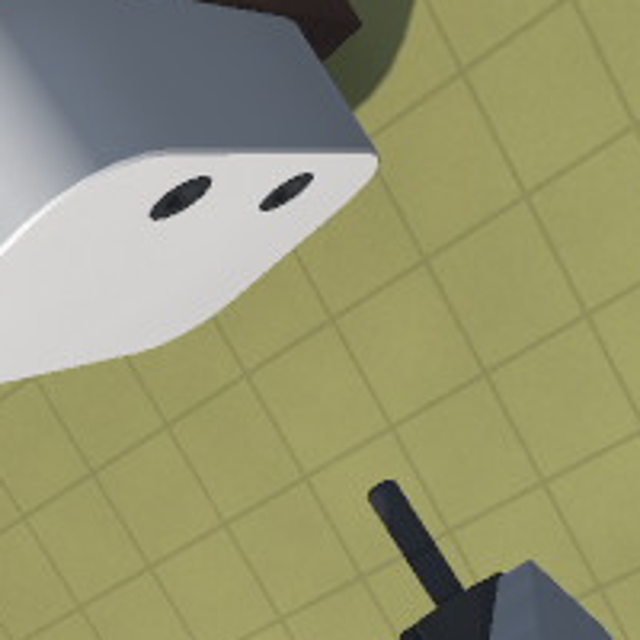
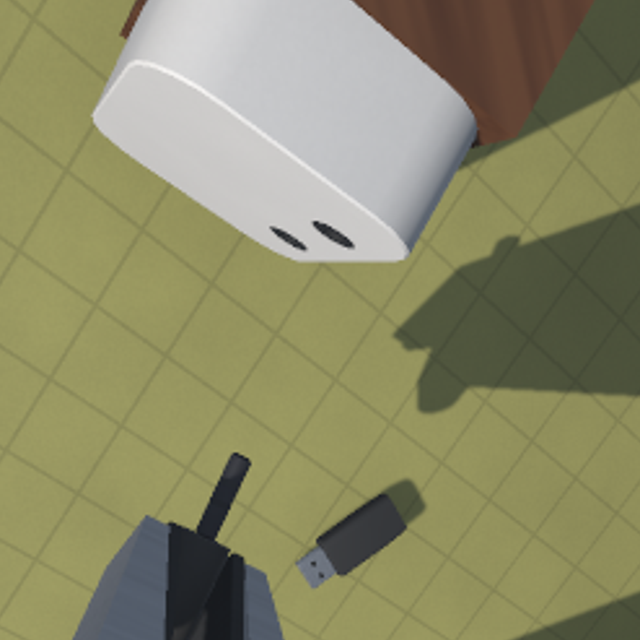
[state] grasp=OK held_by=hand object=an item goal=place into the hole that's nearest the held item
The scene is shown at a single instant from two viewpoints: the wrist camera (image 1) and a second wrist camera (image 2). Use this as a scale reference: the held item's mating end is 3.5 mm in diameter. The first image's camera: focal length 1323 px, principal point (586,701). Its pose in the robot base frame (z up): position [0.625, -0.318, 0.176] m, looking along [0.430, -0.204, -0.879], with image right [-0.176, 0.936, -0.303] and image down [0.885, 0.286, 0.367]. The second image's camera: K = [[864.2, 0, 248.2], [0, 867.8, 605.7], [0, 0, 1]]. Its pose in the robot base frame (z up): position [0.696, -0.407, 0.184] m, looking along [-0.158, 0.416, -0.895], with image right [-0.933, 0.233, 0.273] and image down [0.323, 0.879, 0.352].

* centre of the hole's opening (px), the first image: (180,198)
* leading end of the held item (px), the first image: (378,485)
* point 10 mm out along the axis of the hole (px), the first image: (237,283)
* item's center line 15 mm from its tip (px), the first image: (457,609)
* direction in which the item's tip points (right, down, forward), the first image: [-0.53, -0.84, -0.05]
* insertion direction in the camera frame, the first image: [-0.54, -0.82, -0.16]
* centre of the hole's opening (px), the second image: (333,235)
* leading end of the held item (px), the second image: (242,455)
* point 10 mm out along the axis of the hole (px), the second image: (300,295)
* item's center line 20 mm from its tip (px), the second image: (188,571)
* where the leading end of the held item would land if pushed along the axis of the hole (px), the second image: (358,244)
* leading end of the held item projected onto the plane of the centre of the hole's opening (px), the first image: (175,181)
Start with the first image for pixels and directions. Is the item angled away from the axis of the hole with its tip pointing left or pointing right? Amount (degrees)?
right, 1 deg
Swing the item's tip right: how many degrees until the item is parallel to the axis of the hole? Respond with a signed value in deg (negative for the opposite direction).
-1
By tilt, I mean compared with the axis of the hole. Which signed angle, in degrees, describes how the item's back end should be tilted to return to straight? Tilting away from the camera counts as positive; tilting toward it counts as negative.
+6°
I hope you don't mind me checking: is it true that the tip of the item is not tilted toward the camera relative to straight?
Yes
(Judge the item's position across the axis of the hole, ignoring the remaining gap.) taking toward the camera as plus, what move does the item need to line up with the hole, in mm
-4.9 mm
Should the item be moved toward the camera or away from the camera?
away from the camera
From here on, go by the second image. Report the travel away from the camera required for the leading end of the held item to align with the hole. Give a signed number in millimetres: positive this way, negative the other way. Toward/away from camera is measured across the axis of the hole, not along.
2.9
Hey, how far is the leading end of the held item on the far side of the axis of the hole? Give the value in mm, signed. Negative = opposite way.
-2.9
